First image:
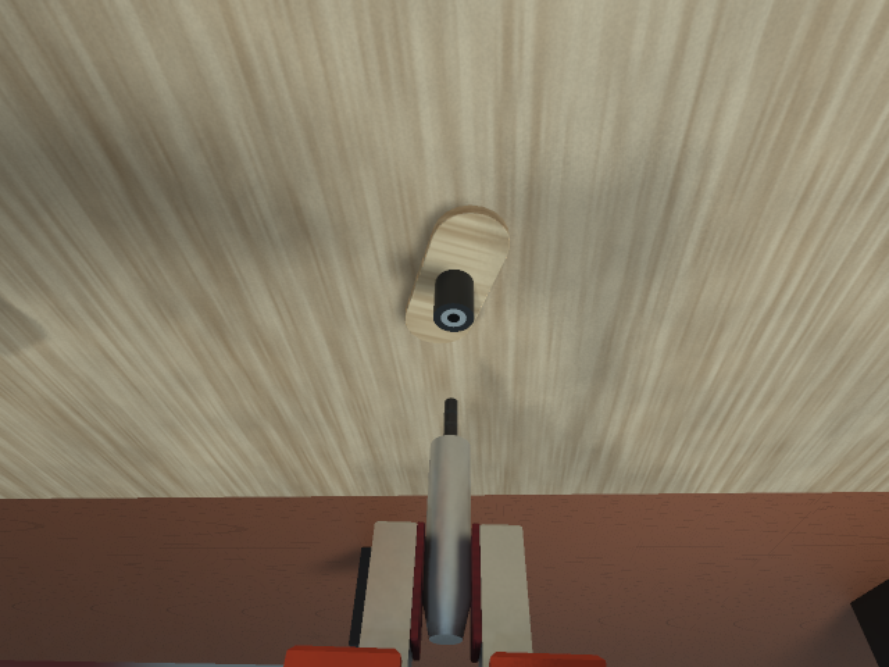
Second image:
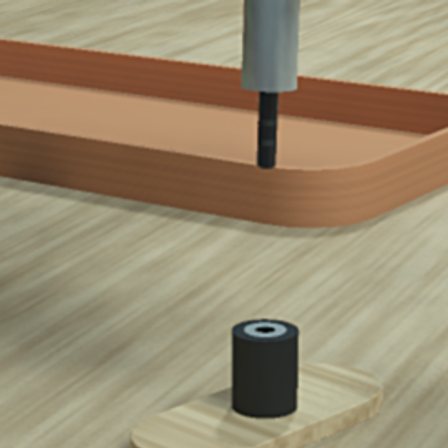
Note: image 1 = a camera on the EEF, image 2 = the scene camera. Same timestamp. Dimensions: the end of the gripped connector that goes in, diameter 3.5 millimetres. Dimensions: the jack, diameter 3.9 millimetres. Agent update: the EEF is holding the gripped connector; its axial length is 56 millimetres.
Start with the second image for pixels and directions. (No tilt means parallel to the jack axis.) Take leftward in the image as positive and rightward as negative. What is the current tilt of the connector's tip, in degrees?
2°
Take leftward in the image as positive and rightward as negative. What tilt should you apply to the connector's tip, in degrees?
-2°
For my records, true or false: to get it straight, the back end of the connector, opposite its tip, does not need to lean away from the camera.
True
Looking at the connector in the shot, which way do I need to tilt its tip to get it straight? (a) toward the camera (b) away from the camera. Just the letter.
b
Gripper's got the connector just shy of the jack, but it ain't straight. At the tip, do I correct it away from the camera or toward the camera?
Away
